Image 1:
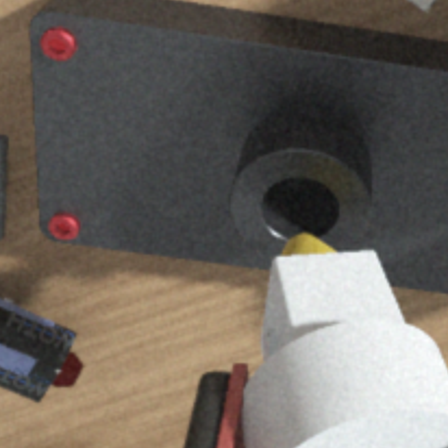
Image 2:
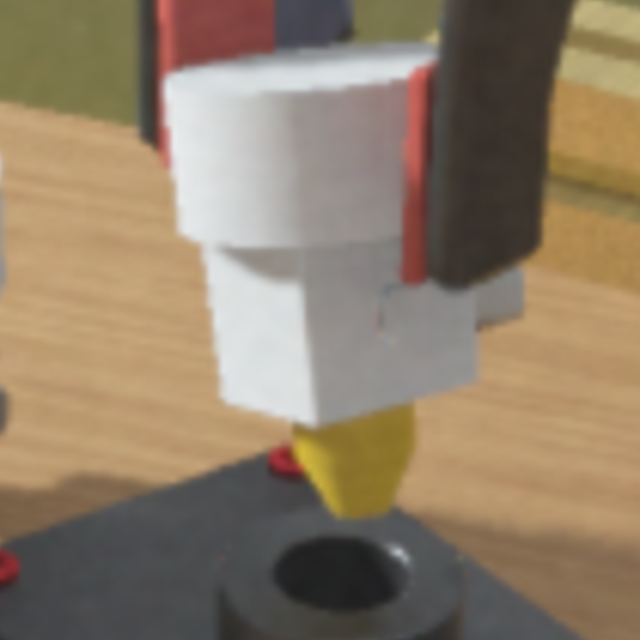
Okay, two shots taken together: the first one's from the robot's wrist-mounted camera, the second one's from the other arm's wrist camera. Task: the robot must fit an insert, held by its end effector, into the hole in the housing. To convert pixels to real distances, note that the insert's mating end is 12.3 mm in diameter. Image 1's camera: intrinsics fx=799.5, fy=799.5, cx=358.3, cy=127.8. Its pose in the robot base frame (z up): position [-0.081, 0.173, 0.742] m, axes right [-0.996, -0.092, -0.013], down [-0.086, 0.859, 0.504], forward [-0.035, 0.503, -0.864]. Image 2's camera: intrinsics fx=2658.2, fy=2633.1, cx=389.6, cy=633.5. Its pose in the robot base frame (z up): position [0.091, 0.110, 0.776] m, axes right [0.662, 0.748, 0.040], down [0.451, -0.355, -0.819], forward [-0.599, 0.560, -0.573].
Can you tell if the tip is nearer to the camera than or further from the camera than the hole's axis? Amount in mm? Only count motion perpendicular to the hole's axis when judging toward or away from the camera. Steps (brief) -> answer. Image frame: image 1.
Image 1: tip at [301, 246], hole at [299, 210]
Image 2: tip at [362, 509], hole at [341, 572]
Let g be the gap along the axis, d the offset away from image 1's camera, and s the offset to the right in image 1
s ≈ 1.0 mm
In image 1 it looks 6.1 mm out along the axis: 0.59 g + 0.8 d = 6.1
In image 2 it looks 6.4 mm out along the axis: 0.83 g + 0.35 d + 0.43 s = 6.4
Solving: g = 5.8 mm, d = 3.4 mm
So: further, 3.4 mm
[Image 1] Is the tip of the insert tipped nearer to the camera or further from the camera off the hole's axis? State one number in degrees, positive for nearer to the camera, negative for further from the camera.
4
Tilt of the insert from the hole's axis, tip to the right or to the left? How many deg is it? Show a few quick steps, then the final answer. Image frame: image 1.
Tip at [301, 246]
30 mm back along its center line: [342, 389]
If it were straight, that would be at [285, 379]
The difference has a component of 59.0 px to the right
At about 6.96 px/mm, that's 59.0 / 6.96 = 8.5 mm
Its rear end leans asin(8.5 / 30) = 16° that way, so its tip points to the left
So: left, 16°
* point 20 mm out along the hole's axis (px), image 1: [290, 286]
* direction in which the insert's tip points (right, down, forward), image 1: [-0.26, -0.58, 0.77]
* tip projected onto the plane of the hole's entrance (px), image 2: [360, 557]
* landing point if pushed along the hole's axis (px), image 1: [303, 225]
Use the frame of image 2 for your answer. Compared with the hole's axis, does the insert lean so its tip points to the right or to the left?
right
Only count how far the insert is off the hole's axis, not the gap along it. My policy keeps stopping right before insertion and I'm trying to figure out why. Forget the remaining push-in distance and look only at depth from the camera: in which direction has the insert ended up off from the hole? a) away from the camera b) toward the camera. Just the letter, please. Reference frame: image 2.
a
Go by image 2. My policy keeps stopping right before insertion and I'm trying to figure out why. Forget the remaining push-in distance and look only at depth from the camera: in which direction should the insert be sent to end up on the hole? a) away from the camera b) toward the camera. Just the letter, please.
b
